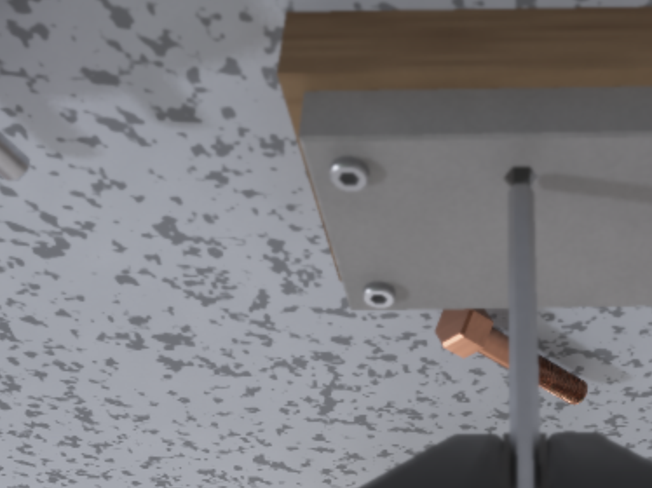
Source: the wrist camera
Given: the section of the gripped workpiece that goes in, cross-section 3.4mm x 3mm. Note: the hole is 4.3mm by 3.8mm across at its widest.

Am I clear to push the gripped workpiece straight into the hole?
Yes. It's lined up and straight, so push it straight in.

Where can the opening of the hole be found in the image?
[521, 178]

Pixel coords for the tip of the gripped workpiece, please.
[520, 190]

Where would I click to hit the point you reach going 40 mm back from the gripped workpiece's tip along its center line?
[525, 464]

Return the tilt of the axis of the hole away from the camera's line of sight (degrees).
47°

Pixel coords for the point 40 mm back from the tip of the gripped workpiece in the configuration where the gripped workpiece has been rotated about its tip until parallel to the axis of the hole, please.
[525, 465]

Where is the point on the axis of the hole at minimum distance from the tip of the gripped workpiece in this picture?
[521, 191]

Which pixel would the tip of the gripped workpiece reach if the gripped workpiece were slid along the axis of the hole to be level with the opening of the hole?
[520, 177]
